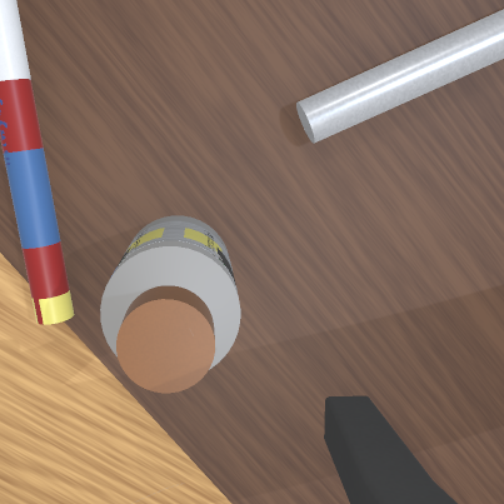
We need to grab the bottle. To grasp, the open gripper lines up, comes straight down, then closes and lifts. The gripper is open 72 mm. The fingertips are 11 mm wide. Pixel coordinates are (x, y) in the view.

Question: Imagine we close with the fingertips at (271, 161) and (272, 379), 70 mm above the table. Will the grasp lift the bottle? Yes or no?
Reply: No
